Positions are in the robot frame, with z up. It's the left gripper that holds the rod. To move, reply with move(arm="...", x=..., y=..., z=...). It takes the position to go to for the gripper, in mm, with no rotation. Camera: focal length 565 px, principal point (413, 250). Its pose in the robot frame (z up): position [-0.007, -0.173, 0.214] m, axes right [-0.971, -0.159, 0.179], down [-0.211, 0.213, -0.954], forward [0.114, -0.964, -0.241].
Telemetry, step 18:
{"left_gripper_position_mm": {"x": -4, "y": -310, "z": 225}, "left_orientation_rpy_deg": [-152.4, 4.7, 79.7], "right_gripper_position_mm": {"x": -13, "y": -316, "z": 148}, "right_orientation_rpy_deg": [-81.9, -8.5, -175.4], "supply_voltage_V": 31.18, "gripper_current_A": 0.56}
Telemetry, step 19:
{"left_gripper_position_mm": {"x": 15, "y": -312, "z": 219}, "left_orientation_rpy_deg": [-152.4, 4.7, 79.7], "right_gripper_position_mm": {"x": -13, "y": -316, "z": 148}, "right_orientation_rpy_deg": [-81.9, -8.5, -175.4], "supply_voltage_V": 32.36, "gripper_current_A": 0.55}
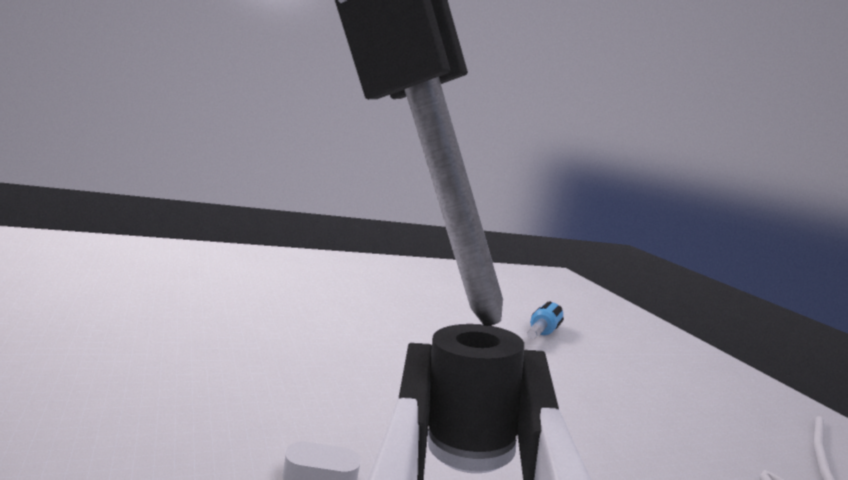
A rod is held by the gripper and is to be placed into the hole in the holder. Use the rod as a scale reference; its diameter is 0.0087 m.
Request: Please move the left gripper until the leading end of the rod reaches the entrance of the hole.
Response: move(arm="left", x=18, y=-308, z=215)

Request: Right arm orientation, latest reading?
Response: [-81.9, -8.5, -175.4]
